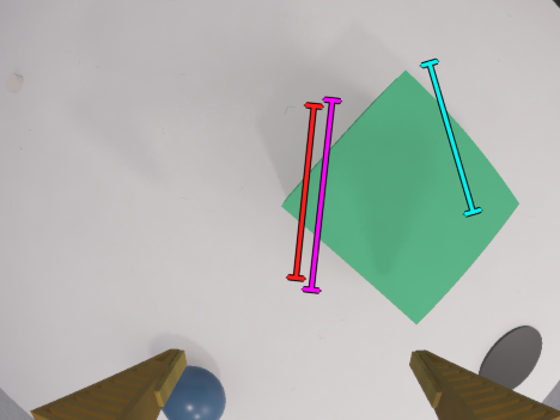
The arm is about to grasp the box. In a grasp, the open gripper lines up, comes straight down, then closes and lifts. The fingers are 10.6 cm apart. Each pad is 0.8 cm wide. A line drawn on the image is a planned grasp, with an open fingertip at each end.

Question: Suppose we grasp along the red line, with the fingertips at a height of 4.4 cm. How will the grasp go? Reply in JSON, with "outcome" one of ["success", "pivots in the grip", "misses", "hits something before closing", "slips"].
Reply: {"outcome": "slips"}
